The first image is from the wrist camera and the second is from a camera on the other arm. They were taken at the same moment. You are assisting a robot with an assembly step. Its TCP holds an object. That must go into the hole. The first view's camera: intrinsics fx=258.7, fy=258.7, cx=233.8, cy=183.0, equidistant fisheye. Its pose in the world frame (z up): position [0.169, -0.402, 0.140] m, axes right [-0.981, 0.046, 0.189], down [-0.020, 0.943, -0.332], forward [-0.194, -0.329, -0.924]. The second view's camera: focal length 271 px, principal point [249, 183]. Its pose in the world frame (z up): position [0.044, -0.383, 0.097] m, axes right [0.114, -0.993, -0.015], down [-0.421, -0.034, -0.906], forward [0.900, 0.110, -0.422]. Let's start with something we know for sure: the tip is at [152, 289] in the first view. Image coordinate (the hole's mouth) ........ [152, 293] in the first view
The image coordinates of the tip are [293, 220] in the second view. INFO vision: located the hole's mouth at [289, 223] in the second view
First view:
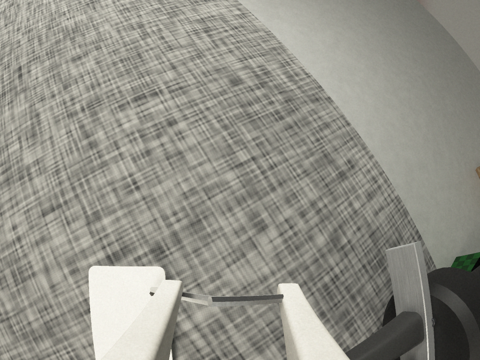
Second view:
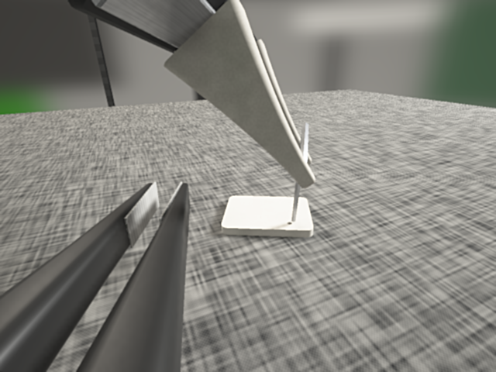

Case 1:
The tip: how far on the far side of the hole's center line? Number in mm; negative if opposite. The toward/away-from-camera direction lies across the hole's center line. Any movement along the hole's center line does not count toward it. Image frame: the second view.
0
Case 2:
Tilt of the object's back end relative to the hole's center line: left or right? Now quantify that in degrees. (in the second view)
right, 2°
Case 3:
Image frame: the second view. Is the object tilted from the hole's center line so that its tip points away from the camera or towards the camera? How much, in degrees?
away, 21°
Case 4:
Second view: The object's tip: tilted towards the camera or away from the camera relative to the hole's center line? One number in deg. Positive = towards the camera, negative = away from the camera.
-21
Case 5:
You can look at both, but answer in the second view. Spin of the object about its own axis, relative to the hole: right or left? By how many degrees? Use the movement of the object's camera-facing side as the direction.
Hard to tell from this view: probably between 36° left and 3° right. A closer look or another angle would help.
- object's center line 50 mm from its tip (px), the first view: [190, 297]
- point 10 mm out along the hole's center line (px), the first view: [150, 295]
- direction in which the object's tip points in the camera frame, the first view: [-0.53, 0.32, 0.79]
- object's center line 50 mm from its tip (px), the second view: [301, 157]
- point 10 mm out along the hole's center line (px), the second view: [290, 209]
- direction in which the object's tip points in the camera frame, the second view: [0.04, 0.69, 0.72]
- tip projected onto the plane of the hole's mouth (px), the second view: [293, 223]
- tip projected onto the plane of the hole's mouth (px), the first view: [153, 289]
